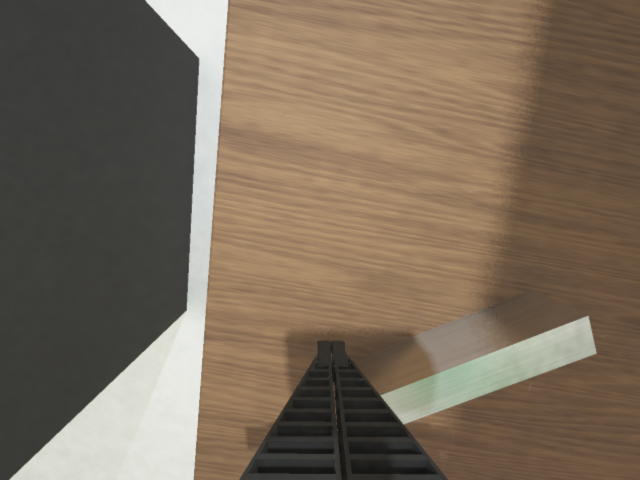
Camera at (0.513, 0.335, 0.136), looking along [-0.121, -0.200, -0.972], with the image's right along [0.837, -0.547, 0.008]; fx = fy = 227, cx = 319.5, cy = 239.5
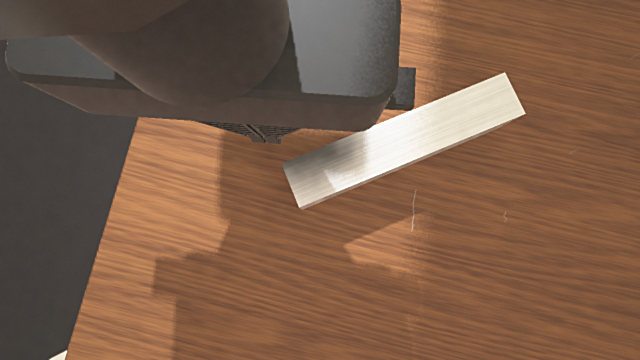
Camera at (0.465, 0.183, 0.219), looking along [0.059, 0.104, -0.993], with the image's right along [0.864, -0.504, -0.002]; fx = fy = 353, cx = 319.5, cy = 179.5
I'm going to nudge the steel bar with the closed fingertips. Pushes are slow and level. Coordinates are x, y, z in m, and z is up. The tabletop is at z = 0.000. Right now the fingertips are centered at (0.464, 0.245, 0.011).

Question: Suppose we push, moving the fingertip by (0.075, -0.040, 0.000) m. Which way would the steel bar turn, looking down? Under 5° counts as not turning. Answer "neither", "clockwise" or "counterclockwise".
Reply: neither

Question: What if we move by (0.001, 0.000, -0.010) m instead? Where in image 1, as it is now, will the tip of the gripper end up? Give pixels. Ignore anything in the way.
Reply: (331, 337)

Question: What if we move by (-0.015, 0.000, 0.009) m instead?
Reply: (310, 369)
